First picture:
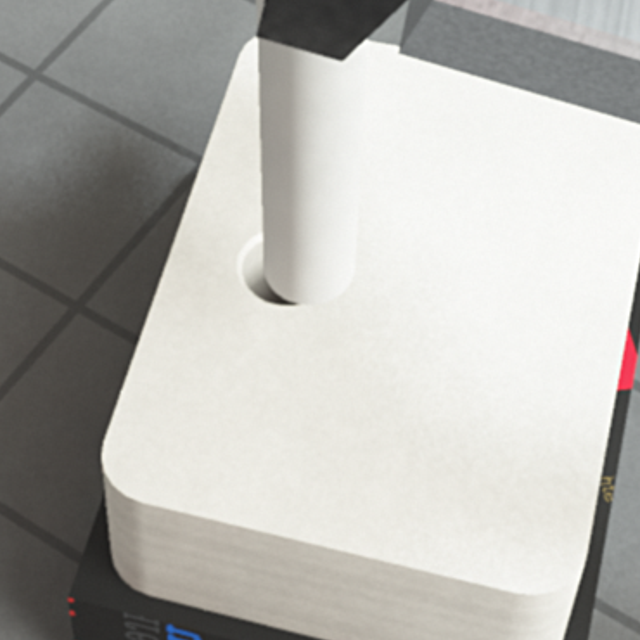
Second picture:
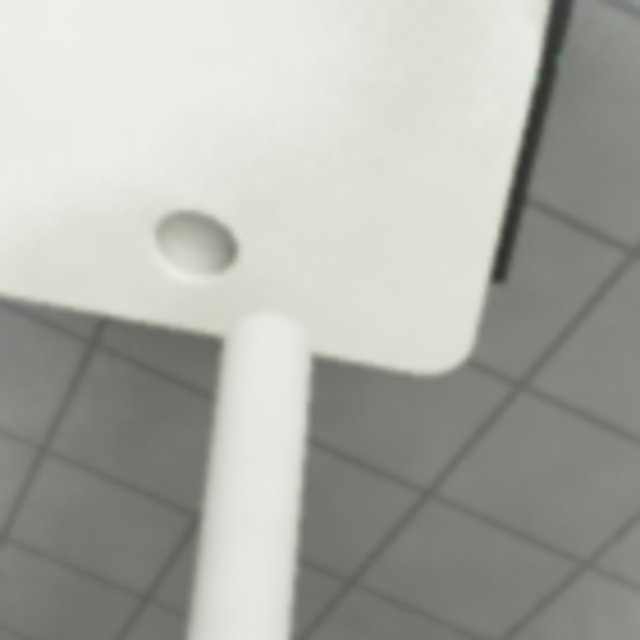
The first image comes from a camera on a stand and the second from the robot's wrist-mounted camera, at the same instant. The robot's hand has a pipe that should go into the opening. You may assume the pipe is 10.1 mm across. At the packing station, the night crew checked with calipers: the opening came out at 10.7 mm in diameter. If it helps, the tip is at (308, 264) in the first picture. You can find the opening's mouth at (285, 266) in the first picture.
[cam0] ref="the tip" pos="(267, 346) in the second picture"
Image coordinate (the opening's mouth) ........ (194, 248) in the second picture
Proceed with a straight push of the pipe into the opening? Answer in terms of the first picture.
Not yet. Swing the pipe's tail end 8 degrees to the far side, pivoting on its tip. Shift the pipe 2.7 mm left and 14.3 mm to the far side. Then push it straight in.
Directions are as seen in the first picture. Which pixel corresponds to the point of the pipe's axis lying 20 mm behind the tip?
(310, 170)
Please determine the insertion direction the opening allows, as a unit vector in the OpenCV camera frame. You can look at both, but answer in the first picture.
[0.07, 0.61, 0.79]
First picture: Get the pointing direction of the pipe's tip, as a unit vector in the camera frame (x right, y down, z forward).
[0.10, 0.50, 0.86]
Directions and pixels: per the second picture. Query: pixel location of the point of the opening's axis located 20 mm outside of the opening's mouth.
(154, 359)
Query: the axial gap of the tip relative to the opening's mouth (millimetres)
19.8 mm
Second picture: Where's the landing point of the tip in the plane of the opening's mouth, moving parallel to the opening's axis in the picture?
(302, 232)
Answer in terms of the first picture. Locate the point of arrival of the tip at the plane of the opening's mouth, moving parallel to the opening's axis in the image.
(304, 364)
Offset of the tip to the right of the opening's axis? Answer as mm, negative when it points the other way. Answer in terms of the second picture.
12.1
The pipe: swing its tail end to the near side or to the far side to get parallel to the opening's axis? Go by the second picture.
far side
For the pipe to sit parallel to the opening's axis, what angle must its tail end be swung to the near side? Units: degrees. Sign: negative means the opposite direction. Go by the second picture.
-2
